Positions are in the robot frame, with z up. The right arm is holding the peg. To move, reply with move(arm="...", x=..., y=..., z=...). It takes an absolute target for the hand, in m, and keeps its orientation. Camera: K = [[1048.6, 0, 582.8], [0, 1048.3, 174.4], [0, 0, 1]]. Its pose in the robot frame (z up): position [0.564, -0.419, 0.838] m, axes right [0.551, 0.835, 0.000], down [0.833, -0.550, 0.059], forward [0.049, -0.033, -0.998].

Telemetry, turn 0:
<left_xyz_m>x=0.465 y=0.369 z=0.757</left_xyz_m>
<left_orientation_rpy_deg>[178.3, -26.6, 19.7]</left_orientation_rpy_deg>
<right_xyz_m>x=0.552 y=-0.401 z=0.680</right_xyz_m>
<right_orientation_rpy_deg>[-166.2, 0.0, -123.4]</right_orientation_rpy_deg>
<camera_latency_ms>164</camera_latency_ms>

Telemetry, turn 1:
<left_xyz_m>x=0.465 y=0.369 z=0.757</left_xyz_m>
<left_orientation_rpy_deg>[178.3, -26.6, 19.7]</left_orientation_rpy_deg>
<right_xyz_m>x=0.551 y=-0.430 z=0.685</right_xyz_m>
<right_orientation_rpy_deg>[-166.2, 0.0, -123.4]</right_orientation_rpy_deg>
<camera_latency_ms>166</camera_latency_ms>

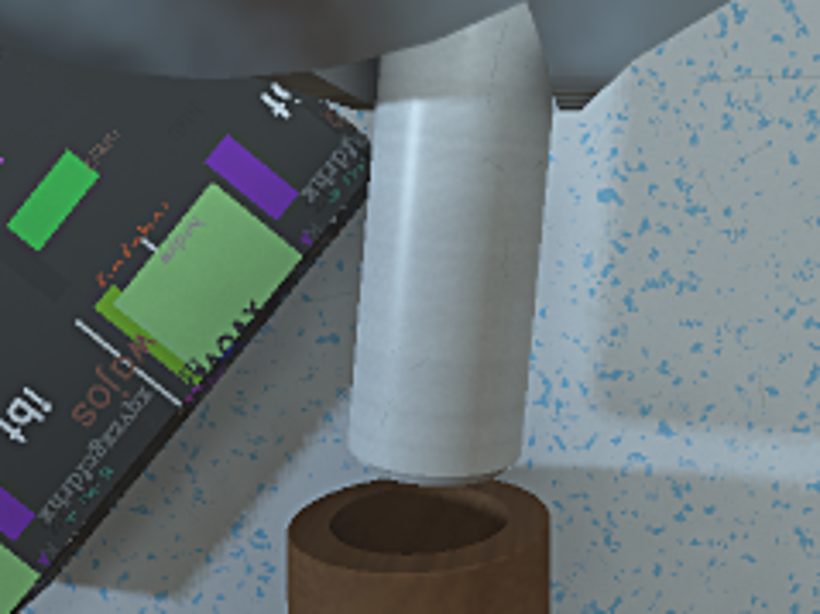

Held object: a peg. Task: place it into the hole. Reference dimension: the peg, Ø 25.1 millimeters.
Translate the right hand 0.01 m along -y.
move(arm="right", x=0.551, y=-0.440, z=0.685)
